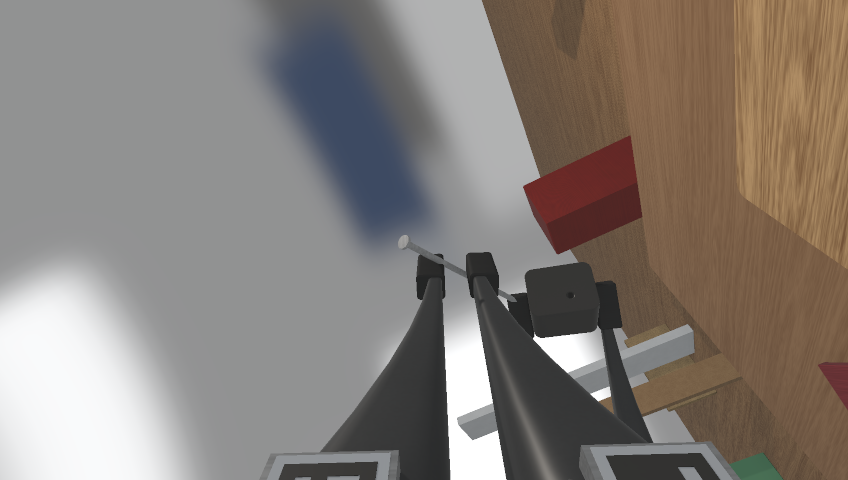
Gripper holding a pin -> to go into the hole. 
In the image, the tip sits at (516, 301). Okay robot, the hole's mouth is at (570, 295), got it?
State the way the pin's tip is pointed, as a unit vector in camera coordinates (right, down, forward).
[0.65, 0.36, 0.67]
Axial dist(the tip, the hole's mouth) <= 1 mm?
Yes
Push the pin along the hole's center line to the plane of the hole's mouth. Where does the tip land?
(516, 302)
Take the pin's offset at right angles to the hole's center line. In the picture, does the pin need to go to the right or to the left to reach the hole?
It needs to go to the right.
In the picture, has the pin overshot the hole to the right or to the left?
It has overshot to the left.
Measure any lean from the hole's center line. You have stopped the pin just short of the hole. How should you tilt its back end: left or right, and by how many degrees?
Right, 25°
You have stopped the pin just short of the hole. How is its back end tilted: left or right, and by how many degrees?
Left, 25°
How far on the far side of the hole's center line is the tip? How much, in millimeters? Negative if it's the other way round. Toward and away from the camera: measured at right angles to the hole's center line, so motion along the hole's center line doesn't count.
-0.9
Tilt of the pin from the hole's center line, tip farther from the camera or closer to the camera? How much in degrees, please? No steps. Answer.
5° farther
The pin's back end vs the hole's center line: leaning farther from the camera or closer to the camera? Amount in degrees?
5° closer
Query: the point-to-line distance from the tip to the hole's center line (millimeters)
22.3
